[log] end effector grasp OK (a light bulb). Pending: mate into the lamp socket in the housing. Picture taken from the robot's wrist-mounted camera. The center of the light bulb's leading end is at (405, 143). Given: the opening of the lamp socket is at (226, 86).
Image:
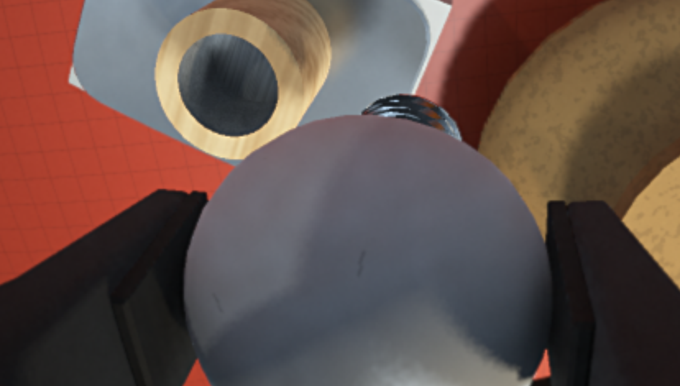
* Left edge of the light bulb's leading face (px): (355, 142)
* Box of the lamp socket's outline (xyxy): [178, 33, 278, 136]
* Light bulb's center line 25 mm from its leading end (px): (384, 228)
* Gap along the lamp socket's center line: 5.2 mm
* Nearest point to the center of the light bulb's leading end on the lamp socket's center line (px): (215, 97)
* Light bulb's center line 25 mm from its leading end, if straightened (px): (386, 228)
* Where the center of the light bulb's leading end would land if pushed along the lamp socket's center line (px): (408, 130)
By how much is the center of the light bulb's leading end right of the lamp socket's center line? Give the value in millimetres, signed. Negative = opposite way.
29.3
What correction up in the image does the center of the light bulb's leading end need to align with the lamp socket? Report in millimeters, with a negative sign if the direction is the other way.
6.7
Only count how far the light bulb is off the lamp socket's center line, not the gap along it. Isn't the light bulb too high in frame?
No
